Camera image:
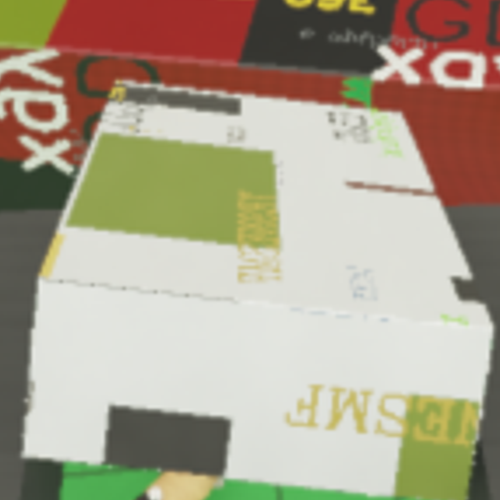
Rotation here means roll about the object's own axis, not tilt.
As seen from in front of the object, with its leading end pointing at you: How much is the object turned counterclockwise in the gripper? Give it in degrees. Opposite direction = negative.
7.4
